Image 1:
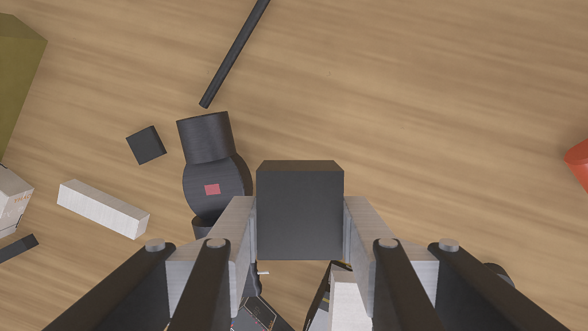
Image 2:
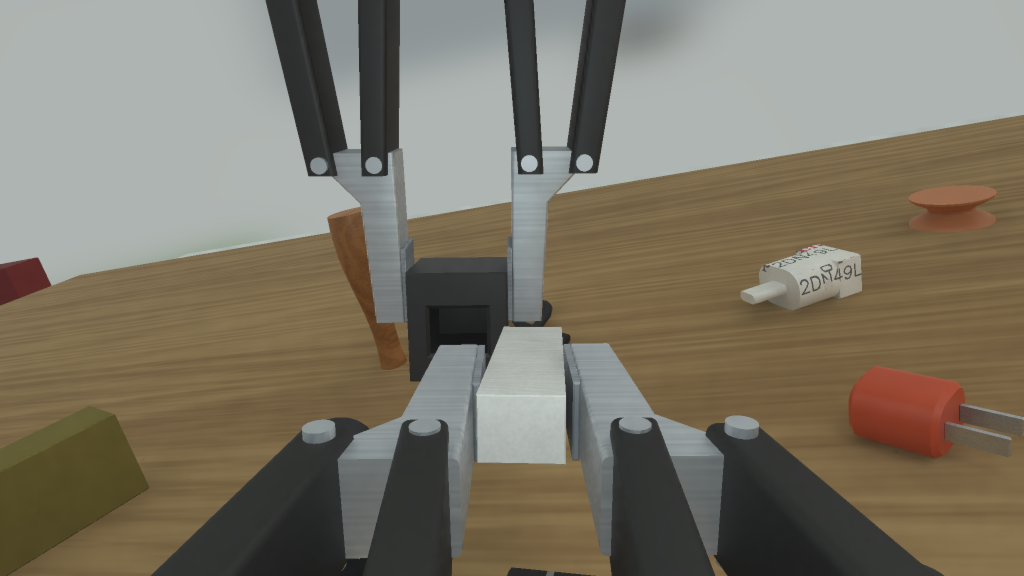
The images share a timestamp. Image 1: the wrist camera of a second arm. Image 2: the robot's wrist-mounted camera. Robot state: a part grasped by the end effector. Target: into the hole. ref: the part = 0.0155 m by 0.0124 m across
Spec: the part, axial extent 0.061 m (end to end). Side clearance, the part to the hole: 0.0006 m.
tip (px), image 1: (352, 276)
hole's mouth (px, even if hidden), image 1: (299, 243)
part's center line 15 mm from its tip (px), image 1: (349, 313)
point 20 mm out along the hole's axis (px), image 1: (299, 291)
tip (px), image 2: (532, 349)
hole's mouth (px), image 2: (458, 331)
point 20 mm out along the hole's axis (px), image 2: (451, 351)
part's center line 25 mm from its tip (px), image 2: (529, 374)
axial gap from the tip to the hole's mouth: 14 mm
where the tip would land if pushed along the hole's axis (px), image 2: (531, 335)
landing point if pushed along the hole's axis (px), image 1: (353, 242)
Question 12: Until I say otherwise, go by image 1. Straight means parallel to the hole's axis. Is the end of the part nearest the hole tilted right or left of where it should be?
right
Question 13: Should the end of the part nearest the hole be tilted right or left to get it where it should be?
left
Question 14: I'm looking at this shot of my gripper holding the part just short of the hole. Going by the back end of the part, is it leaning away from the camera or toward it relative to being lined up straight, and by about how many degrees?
Toward the camera, 3.8°
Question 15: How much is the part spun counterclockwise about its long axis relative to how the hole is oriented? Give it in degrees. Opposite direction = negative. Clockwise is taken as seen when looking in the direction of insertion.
0.0
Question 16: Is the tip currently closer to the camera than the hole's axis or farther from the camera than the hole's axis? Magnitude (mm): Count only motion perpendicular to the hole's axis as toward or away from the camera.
3 mm farther
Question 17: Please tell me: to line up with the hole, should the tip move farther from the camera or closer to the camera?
closer
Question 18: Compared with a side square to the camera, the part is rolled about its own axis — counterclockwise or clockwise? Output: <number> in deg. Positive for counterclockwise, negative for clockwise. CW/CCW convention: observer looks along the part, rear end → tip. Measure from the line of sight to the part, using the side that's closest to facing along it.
-11.0
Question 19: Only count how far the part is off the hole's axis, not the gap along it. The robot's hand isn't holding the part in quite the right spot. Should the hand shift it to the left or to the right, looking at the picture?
It should shift it to the left.
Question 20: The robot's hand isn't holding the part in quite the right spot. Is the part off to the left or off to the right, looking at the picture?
It's off to the right.
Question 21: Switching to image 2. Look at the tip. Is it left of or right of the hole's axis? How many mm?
21 mm right
